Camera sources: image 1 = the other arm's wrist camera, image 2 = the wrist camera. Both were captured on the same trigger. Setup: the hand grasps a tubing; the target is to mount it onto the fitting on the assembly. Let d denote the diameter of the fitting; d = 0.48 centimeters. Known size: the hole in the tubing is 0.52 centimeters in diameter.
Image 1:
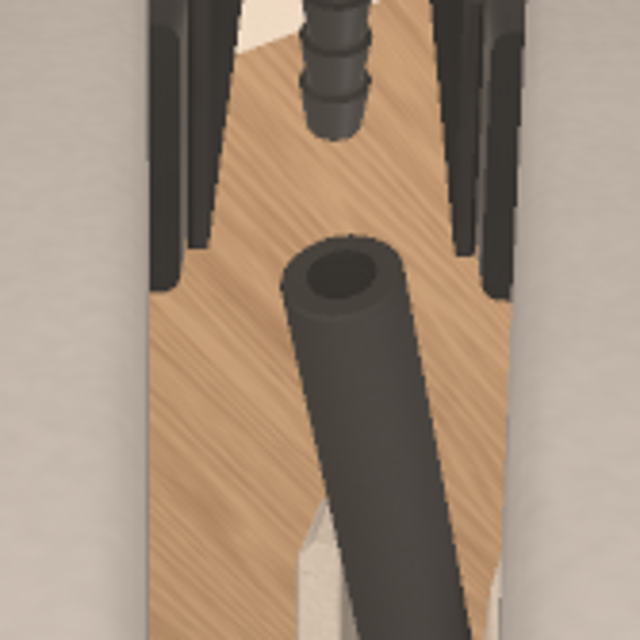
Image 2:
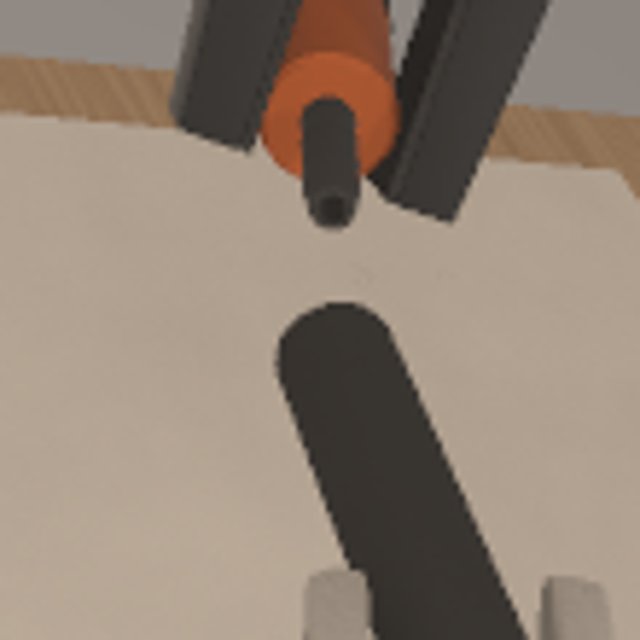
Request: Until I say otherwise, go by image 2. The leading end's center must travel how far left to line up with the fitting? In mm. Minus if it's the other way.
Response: -0.5

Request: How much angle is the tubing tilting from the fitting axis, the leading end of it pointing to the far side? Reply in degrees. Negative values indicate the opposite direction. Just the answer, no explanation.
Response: -1

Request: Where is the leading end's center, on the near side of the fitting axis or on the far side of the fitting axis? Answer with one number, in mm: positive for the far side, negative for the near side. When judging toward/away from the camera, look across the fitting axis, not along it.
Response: 3.1

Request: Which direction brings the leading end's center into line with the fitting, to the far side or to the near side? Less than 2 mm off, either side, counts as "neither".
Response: near side

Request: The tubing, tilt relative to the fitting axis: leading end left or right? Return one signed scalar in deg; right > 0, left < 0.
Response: -10

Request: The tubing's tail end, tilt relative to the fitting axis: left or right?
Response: right
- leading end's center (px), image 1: (341, 274)
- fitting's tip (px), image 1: (333, 122)
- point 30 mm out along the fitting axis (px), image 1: (327, 425)
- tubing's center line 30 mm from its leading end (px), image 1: (399, 557)
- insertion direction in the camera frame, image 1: [0.01, -0.82, -0.57]
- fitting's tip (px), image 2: (332, 209)
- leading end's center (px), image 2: (334, 354)
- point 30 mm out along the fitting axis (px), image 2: (343, 409)
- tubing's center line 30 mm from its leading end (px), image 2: (428, 584)
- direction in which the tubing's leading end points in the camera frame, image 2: [-0.25, -0.62, 0.74]
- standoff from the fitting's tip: 17.2 mm
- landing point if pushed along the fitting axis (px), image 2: (328, 244)
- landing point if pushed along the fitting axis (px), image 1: (346, 93)
